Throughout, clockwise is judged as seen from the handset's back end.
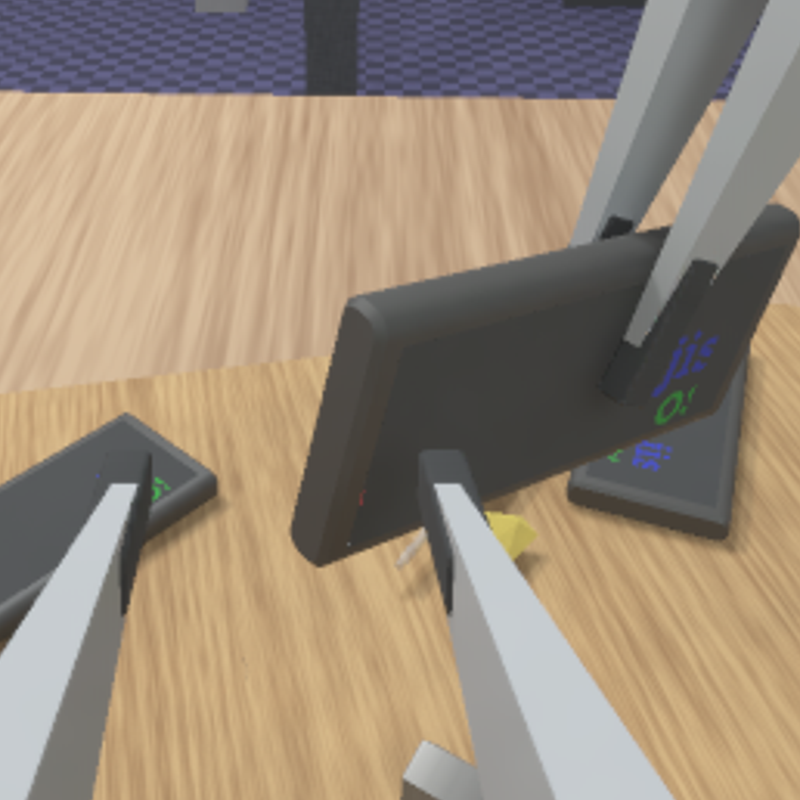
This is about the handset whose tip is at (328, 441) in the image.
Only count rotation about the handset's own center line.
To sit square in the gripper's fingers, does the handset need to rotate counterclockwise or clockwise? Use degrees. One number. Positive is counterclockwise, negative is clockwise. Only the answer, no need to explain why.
-4.8
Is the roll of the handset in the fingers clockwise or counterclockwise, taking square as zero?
Counterclockwise
